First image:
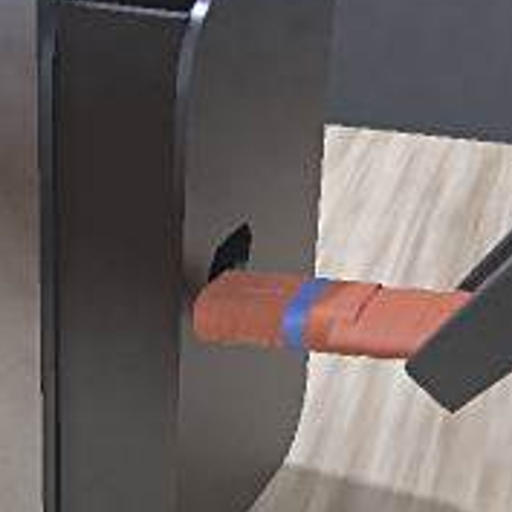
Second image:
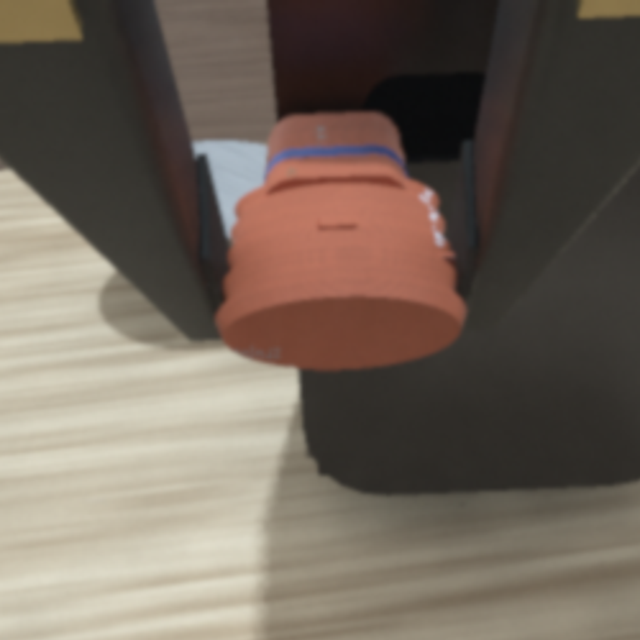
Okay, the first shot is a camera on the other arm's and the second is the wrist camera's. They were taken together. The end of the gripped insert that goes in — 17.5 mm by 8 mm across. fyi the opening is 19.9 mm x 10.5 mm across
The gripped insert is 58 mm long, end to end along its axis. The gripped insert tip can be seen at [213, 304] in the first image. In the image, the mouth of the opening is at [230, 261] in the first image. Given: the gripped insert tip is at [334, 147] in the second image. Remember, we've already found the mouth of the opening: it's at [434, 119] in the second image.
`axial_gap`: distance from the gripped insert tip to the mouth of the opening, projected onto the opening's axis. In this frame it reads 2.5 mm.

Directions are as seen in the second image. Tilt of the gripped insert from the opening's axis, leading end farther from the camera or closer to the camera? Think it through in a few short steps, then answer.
If it were straight, the gripped insert would be seen about 21° from end-on
It's seen about 14° from end-on
Its tail end leans 21 - 14 = 7° closer to the camera, so its leading end points farther from the camera
=> Farther
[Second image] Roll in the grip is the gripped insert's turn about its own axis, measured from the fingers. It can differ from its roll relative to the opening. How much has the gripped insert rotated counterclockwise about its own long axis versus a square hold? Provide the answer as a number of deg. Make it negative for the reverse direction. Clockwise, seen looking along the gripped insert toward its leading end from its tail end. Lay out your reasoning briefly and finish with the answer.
Across its leading end, its midline runs from [272, 150] to [395, 145]
Square in the fingers, that would run from [272, 150] to [395, 145]
So it's rolled about 0°
=> 0
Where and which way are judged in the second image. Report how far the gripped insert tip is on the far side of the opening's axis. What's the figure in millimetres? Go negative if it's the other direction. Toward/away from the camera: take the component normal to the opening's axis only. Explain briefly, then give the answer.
The second image: leading end at [334, 147], opening at [434, 119]
The first image: leading end at [213, 304], opening at [230, 261]
Let g be the gap along the axis, d the offset away from the second image's camera, and s the offset to the right in the second image
s ≈ -13.6 mm
In the second image it looks -0.6 mm out along the axis: 0.35 g + 0.93 d + 0.12 s = -0.6
In the first image it looks -1.4 mm out along the axis: 0.95 g + 0.17 d + 0.28 s = -1.4
Solving: g = 2.5 mm, d = 0.2 mm
=> 0.2
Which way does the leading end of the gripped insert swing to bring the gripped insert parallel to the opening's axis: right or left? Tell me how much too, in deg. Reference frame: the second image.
Right, 1°
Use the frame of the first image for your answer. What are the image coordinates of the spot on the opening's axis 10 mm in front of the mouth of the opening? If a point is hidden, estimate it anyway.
[284, 272]
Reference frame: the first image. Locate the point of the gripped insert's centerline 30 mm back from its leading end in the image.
[391, 321]
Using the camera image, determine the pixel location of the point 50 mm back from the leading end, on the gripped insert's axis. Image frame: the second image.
[340, 298]
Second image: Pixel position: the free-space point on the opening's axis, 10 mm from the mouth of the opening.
[440, 151]
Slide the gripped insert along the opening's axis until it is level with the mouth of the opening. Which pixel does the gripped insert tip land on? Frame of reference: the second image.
[333, 139]
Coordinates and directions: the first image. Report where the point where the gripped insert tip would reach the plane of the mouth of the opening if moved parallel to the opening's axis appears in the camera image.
[199, 301]
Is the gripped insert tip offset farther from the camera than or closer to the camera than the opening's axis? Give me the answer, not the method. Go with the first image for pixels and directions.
Closer
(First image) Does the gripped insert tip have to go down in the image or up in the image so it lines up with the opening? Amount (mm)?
Up, 7.6 mm
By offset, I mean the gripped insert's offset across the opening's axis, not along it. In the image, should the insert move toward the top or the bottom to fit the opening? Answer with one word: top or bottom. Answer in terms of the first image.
top
